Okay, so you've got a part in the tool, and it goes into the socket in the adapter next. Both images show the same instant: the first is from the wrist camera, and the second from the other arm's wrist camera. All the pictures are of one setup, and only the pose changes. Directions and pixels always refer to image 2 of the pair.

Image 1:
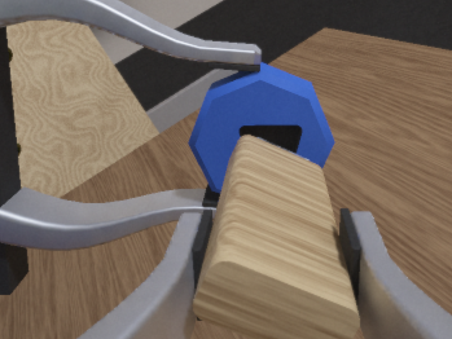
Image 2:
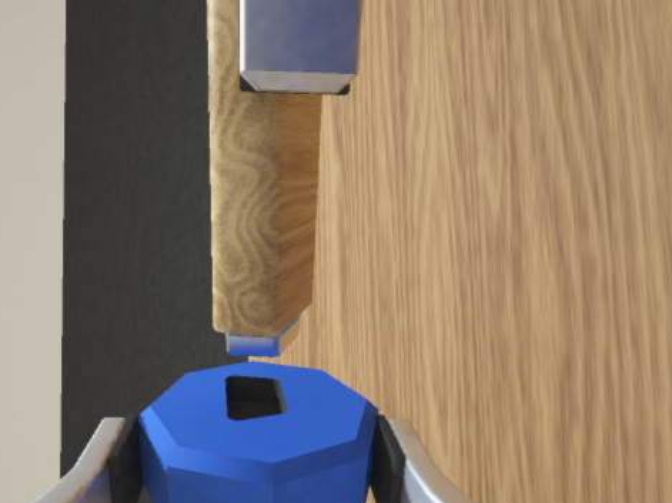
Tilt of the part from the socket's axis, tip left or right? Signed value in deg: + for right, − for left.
0.0

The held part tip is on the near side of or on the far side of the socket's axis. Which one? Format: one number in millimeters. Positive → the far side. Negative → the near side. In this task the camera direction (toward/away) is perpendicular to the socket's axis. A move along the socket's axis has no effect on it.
+2

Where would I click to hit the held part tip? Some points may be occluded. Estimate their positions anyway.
[266, 342]

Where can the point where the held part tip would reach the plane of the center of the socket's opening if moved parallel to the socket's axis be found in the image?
[265, 391]

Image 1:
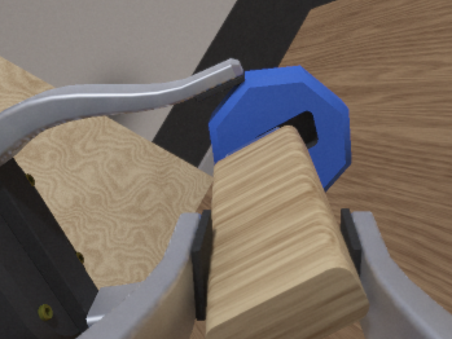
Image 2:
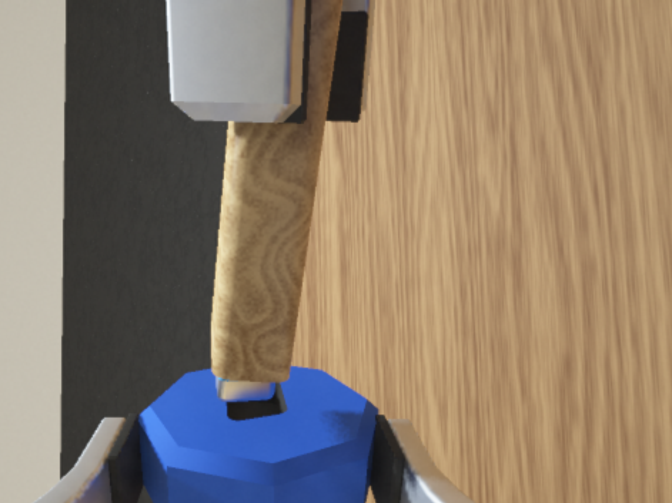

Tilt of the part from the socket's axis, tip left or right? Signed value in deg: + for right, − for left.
-5.7

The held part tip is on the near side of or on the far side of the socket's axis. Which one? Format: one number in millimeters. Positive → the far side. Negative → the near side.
-9

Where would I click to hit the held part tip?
[242, 381]

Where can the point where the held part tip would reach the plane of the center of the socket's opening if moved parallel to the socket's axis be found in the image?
[242, 418]

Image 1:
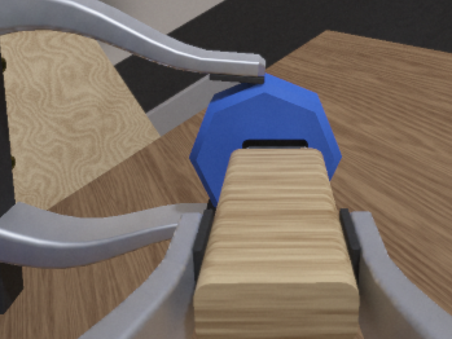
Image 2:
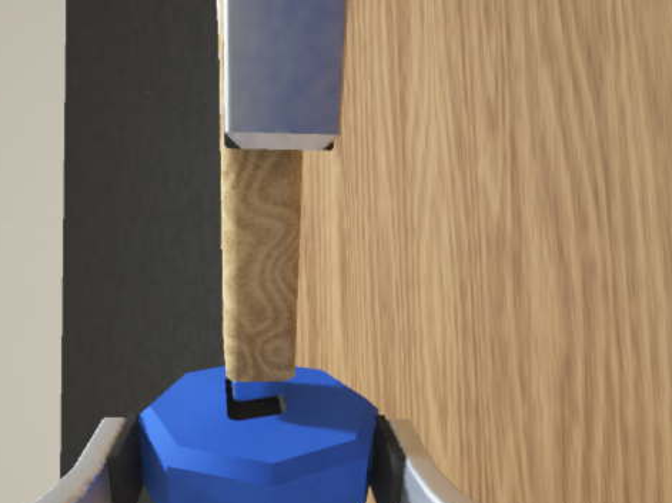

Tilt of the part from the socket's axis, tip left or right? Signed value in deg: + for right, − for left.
+0.1

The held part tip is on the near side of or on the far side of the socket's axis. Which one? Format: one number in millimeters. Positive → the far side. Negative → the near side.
0

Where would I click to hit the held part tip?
[255, 380]

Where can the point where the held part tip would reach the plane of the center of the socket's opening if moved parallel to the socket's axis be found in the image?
[255, 394]

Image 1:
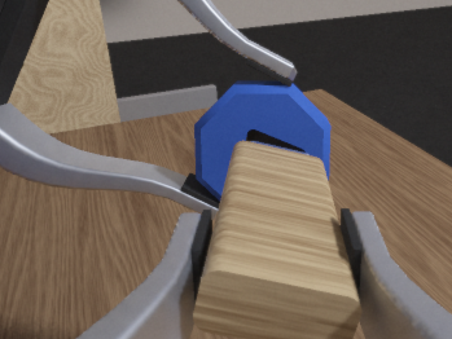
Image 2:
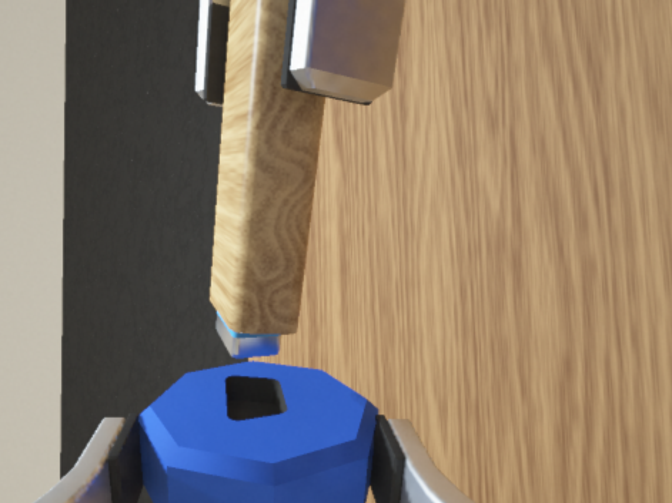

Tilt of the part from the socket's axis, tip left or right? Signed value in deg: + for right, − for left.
-4.8

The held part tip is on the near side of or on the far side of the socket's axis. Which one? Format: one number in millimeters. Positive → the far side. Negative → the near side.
+1

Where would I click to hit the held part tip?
[247, 343]

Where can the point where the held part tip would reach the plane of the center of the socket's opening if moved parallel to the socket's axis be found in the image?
[247, 393]

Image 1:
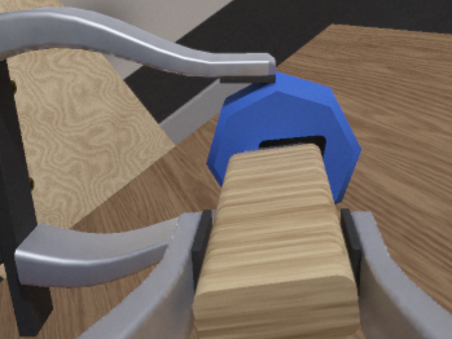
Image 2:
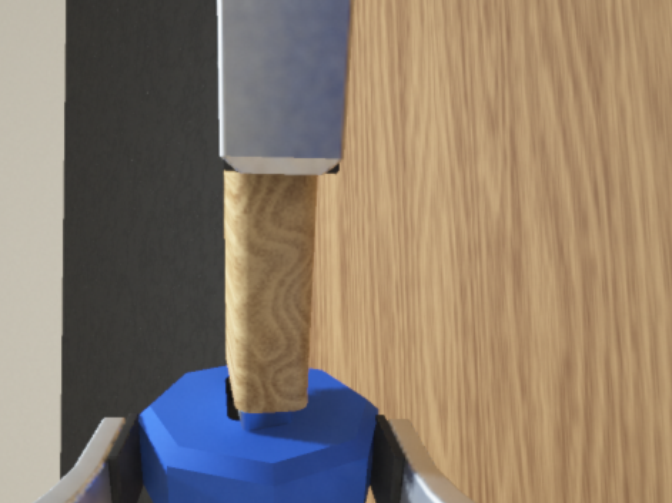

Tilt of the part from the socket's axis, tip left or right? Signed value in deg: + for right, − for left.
0.0

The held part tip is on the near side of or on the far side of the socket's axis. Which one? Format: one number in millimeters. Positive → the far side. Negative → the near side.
-5

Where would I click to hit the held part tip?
[262, 407]

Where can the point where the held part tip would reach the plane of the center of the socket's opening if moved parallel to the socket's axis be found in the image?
[262, 407]
